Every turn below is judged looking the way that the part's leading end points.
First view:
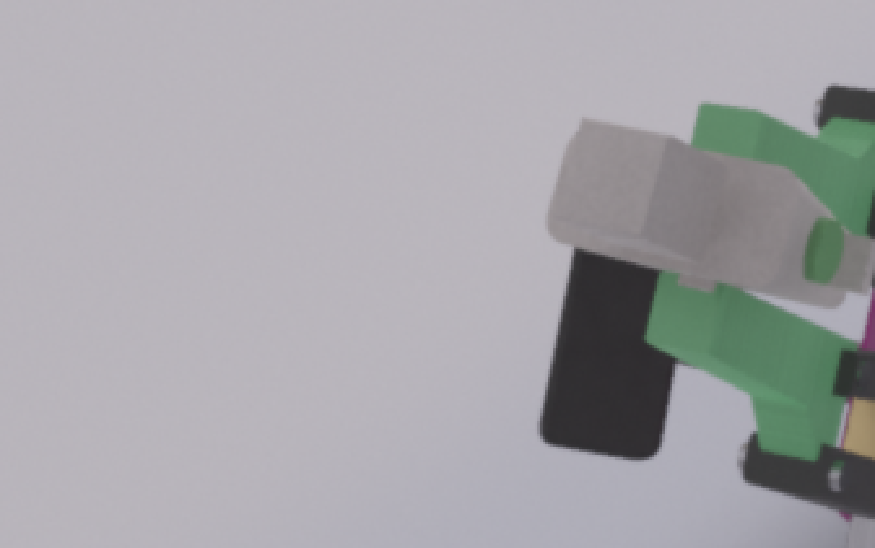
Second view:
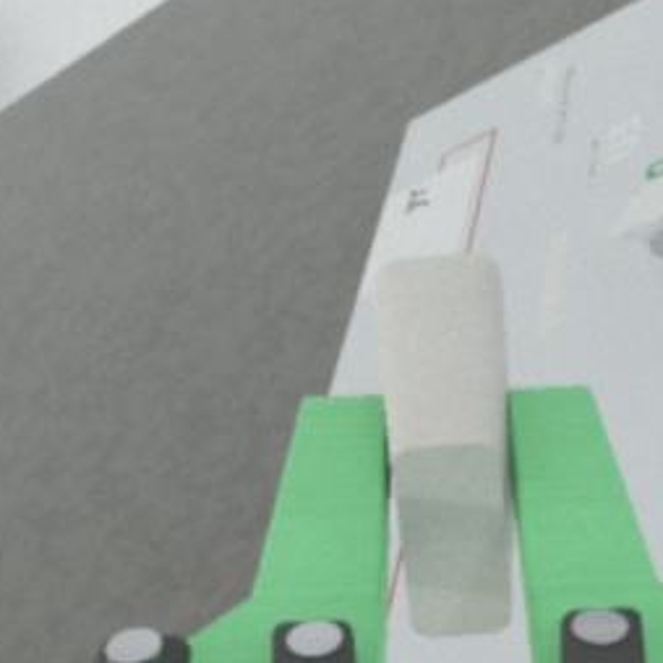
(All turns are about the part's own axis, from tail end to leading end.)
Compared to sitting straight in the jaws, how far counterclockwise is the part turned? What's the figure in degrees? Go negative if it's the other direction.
2.6
